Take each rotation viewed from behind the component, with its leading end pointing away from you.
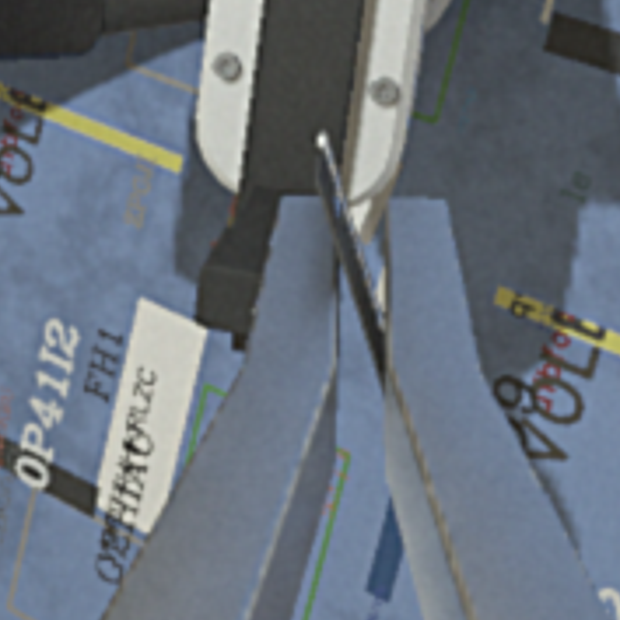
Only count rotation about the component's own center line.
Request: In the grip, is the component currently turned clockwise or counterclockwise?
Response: Counterclockwise
